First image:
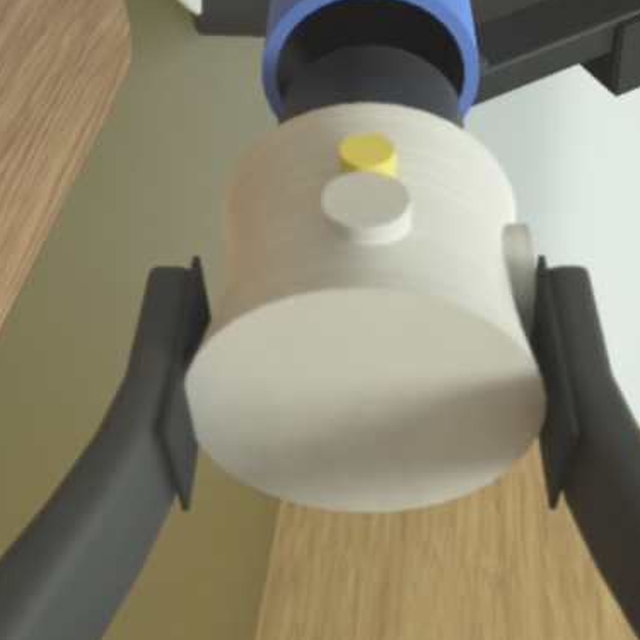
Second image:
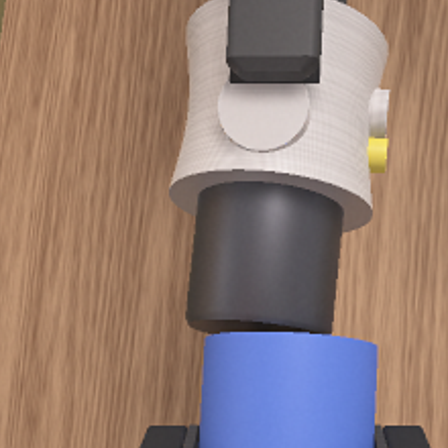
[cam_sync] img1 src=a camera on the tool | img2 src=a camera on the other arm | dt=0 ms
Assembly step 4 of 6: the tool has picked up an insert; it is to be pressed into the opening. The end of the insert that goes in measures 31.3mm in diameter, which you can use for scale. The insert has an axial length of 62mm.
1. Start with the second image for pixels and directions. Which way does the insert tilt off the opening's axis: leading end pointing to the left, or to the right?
left
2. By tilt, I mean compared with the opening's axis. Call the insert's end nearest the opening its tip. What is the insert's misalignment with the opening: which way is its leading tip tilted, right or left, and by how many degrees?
Left, 2.9 degrees
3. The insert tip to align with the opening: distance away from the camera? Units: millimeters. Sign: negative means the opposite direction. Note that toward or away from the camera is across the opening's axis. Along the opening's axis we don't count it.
-1
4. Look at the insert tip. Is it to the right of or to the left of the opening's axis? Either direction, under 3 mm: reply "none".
left
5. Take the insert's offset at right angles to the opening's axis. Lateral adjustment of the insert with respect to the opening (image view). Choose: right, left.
Right
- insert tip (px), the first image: (371, 121)
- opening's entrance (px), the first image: (370, 79)
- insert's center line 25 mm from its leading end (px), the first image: (369, 216)
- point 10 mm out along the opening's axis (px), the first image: (370, 115)
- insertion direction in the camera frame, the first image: [-0.01, -0.70, 0.71]
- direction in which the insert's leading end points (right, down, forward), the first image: [0.01, -0.67, 0.74]
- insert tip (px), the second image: (258, 332)
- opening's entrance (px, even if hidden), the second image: (291, 343)
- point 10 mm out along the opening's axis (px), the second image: (293, 296)
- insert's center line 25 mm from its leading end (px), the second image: (270, 216)
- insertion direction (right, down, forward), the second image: [-0.05, 1.00, -0.04]
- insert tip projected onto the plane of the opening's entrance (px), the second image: (257, 342)
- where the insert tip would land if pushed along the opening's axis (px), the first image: (371, 113)
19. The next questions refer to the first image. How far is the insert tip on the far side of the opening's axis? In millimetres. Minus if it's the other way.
+7
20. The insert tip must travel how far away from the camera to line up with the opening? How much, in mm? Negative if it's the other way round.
-7
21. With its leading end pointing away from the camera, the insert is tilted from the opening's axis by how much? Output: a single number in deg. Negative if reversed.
+2.8
